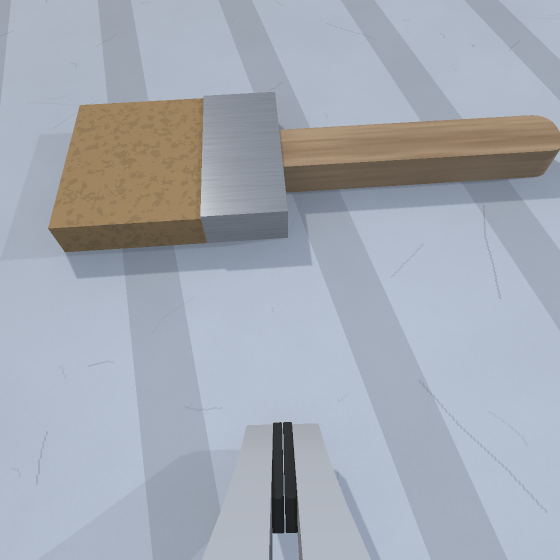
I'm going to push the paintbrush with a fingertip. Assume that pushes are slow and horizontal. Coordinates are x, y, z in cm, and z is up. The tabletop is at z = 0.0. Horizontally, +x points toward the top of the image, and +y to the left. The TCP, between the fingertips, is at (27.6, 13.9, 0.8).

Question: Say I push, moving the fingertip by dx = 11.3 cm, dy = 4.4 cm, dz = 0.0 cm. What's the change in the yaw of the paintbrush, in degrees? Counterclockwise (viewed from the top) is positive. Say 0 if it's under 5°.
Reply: -31
